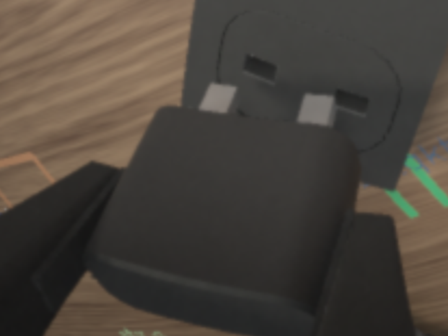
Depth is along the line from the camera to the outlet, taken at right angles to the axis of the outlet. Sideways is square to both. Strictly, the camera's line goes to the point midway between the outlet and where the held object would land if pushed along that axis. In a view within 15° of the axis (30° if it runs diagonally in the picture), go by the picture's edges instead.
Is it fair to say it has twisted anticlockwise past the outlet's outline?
Yes
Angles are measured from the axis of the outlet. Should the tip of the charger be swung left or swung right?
It should be swung right.
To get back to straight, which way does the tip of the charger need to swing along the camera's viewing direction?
Away from the camera
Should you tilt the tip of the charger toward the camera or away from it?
away
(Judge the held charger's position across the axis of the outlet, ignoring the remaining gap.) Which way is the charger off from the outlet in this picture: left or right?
left
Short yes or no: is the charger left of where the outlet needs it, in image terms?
Yes
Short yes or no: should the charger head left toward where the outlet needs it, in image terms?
No
